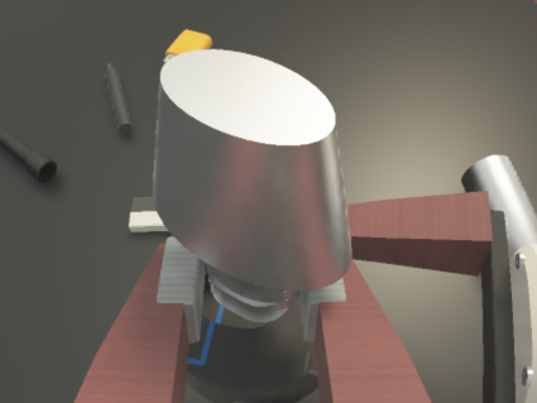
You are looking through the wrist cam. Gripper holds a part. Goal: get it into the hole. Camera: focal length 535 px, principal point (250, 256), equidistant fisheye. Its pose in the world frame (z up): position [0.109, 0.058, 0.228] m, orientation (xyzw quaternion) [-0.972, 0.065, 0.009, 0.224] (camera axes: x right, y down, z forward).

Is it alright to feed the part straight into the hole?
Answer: Not yet. Swing the part's tail end 6° away from the viewer, pivoting on its leading end. Turn it 19° anticlockwise, as seen from its tail end. Shift the part 3 mm to the left and 5 mm away from the viewer. Then guide it straight in.
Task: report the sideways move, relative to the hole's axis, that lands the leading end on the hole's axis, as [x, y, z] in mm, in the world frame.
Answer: [-3.0, 4.8, -0.4]
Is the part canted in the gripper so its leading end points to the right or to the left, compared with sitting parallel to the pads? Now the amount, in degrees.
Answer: Right, 1°
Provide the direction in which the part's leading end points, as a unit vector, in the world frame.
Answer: [-0.03, -0.01, -1.00]
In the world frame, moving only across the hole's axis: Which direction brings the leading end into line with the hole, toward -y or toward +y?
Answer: +y
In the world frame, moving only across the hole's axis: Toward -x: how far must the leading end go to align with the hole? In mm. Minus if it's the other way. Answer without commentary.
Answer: 3
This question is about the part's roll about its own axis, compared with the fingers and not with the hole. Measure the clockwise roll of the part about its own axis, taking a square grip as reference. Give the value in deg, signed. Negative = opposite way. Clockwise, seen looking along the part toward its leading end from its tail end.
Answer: 31
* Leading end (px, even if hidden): (251, 289)
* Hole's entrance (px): (238, 295)
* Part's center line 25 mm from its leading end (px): (249, 242)
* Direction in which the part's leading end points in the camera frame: [0.02, 0.44, 0.90]
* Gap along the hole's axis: 12 mm
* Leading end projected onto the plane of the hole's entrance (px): (251, 310)
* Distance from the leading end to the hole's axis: 6 mm
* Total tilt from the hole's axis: 6°
